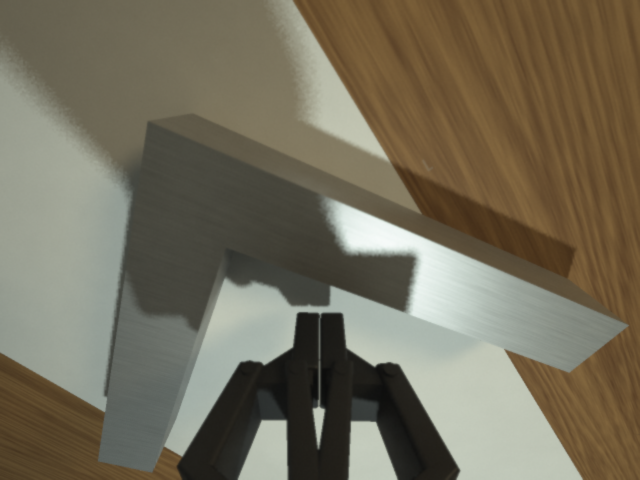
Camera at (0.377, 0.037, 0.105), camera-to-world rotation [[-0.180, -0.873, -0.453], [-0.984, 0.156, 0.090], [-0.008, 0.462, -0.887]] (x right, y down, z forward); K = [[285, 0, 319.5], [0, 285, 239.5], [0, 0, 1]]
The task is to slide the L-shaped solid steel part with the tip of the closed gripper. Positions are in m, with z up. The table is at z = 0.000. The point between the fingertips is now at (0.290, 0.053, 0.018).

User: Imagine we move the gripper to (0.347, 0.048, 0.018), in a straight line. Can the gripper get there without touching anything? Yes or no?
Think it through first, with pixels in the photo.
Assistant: Path of the gripper's tip: (319, 332) to (305, 199)
Height above the table: 0.018 m to 0.018 m
After 0.016 m, a finger hits the L-shaped solid steel part at (356, 294).
Answer: No

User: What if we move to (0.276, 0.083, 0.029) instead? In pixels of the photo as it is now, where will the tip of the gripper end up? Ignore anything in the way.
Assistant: (255, 384)

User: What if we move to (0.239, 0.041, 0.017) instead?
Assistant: (363, 402)
